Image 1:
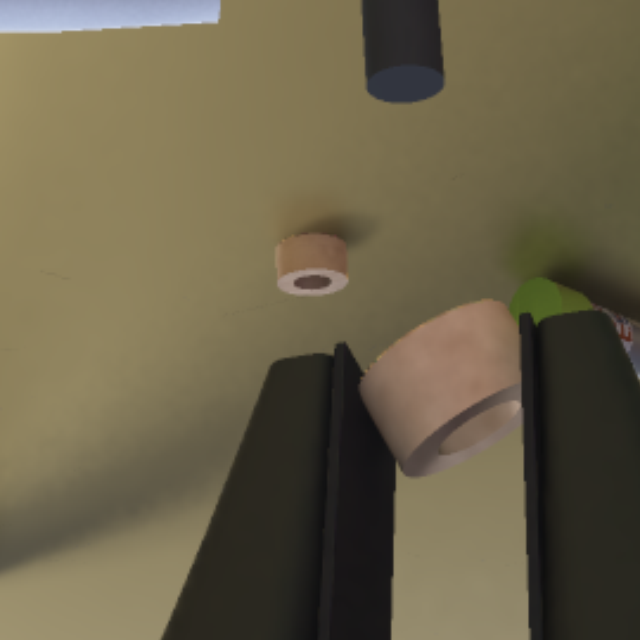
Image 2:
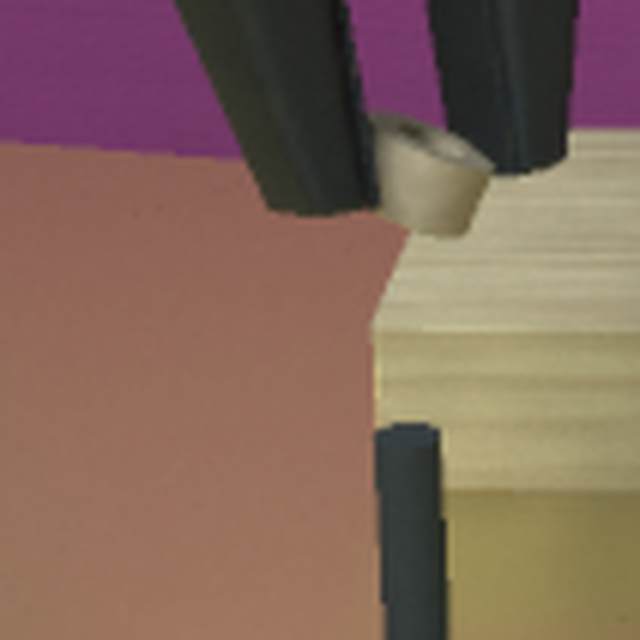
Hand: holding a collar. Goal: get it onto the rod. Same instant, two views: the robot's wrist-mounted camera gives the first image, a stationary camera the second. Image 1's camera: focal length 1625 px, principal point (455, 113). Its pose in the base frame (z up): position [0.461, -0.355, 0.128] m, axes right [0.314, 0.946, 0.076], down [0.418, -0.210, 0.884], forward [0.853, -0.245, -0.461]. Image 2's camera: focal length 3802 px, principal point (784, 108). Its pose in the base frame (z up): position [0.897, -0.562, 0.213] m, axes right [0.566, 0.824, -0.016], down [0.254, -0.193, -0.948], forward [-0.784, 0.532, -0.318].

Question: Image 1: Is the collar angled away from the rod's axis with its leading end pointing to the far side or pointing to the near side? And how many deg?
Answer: 0 deg

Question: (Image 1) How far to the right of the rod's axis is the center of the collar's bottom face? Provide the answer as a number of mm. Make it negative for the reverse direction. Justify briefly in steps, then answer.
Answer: Leading end at (431, 348), rod at (405, 84)
Gap along the axis ≈ 24.5 mm
Pushed straight on, it lands at (412, 85)
Its miss has a component of 6.8 px right
Scale that way ≈ 11.34 px/mm
Offset = 6.8 / 11.34 = 0.6 mm
Final answer: 0.6

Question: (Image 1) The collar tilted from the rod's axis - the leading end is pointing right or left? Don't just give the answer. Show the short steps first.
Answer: Leading end at (431, 348)
10 mm back along its center line: (494, 453)
If it were straight, that would be at (440, 469)
The difference has a component of 54.8 px right
At about 12.72 px/mm, that's 54.8 / 12.72 = 4.3 mm
Its rear end leans asin(4.3 / 10) = 25° that way, so its leading end points left
Final answer: left
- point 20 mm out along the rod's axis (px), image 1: (420, 297)
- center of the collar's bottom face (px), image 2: (401, 209)
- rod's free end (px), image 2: (406, 435)
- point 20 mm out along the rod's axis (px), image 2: (397, 251)
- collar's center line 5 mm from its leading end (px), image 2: (420, 164)
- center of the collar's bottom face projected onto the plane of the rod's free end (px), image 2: (413, 435)
